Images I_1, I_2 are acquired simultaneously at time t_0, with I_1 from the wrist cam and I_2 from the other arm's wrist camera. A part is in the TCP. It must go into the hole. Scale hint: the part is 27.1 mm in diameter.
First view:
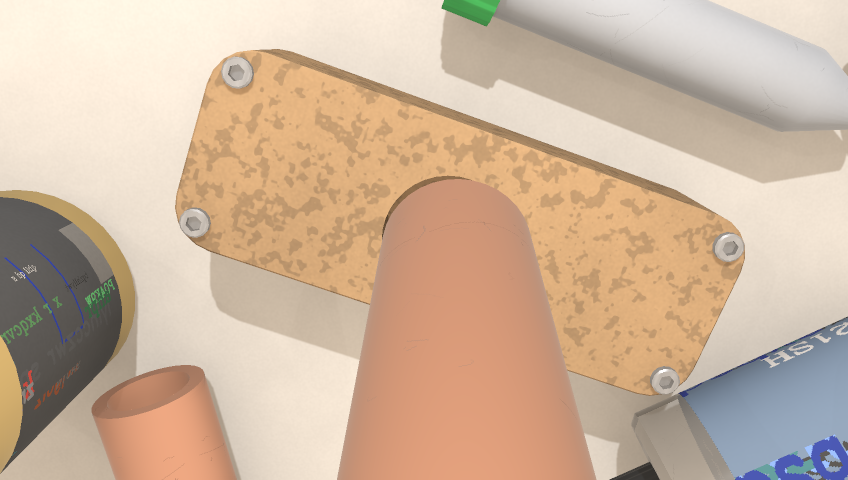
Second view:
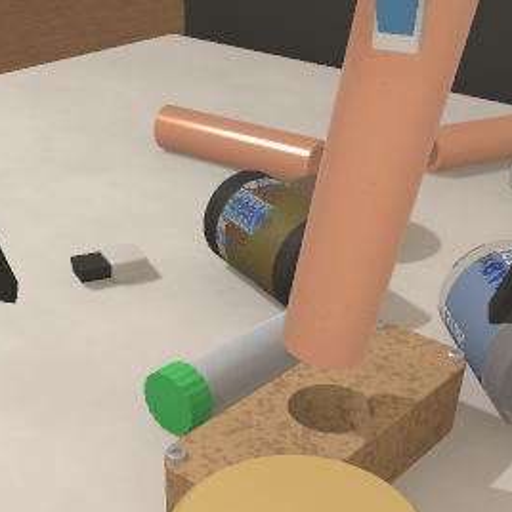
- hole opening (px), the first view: (447, 240)
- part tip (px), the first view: (456, 249)
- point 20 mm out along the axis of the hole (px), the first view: (450, 268)
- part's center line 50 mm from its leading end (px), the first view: (462, 422)
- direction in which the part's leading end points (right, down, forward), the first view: [0.02, -0.40, 0.92]
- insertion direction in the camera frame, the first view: [0.00, -0.26, 0.97]
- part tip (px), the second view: (324, 342)
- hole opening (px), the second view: (330, 407)
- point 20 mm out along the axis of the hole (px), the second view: (336, 354)
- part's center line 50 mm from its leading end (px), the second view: (365, 191)
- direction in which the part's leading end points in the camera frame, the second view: [-0.17, 0.74, 0.66]
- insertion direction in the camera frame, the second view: [-0.03, 0.79, 0.61]
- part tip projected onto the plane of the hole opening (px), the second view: (318, 403)
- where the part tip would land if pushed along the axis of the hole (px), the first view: (452, 221)
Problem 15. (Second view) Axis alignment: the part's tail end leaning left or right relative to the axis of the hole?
right
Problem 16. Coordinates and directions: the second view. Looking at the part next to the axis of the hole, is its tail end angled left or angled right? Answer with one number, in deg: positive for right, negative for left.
+8
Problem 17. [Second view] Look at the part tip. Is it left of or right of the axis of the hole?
left
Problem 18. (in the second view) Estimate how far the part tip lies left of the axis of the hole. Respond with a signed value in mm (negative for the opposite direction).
+4
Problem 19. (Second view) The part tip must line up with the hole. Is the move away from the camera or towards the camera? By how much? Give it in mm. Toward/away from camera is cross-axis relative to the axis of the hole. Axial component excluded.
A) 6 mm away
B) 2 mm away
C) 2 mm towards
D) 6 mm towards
C
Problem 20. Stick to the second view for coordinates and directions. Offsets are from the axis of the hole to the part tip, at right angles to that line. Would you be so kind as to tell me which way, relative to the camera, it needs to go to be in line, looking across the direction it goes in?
Toward the camera
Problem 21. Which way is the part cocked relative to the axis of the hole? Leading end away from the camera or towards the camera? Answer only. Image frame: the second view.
away
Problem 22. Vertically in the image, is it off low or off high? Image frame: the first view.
High
